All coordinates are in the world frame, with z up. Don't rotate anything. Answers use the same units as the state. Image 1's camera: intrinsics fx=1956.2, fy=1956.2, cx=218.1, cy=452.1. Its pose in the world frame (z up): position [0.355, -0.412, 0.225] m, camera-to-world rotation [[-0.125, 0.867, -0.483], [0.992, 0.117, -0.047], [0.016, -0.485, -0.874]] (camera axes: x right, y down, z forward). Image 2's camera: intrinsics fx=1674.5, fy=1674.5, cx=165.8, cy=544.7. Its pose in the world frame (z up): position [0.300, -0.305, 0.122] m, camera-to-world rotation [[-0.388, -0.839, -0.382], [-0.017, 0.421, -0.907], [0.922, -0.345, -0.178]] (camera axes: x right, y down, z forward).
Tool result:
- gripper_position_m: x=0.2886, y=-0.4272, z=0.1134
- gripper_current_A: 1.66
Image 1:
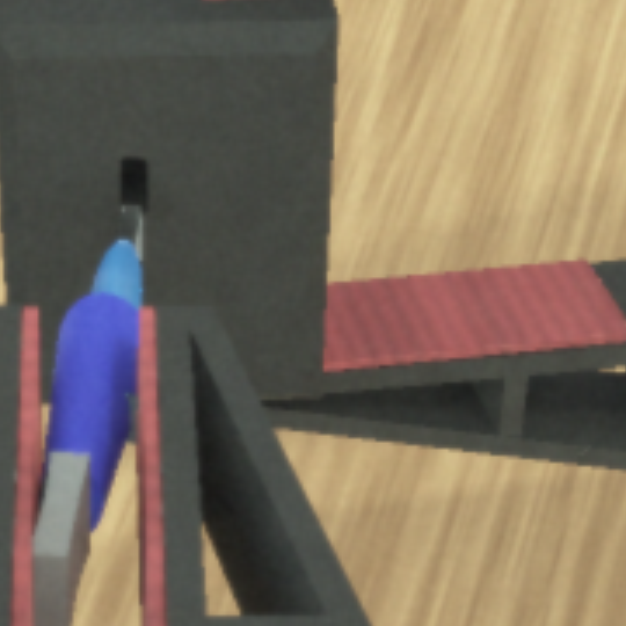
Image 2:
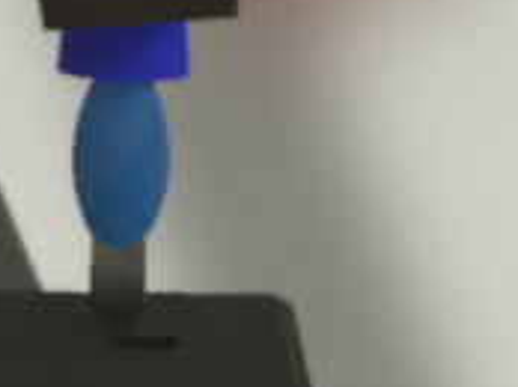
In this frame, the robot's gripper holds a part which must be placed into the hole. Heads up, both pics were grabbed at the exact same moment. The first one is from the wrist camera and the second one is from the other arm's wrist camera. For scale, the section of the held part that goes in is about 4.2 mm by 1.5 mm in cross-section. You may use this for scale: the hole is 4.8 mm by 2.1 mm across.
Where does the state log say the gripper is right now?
x=0.2886, y=-0.4272, z=0.1134
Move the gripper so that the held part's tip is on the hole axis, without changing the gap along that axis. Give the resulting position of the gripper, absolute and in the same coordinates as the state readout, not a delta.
x=0.2877, y=-0.4274, z=0.1153
